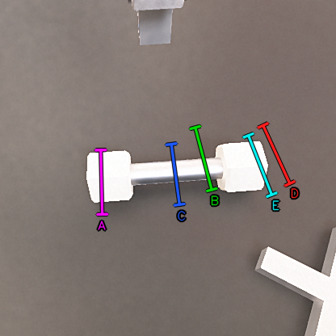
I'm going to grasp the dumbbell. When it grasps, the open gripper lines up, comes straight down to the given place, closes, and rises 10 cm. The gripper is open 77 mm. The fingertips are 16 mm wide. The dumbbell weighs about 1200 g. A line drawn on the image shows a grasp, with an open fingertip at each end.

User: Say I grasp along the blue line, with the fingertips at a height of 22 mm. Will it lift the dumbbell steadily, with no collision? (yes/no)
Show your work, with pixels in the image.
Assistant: Open fingertips: [171, 144] and [179, 204]
Way in: clear.
The fingers overlap it by 16 mm from their tips.
Width at the pads: 23 mm
Once gripped, the pads press on it head-on.
Weight: about 1200 g
Center of mass: [175, 171], 1 mm horizontally from the middle of where it's gripped
The pads can hold that.
Answer: yes
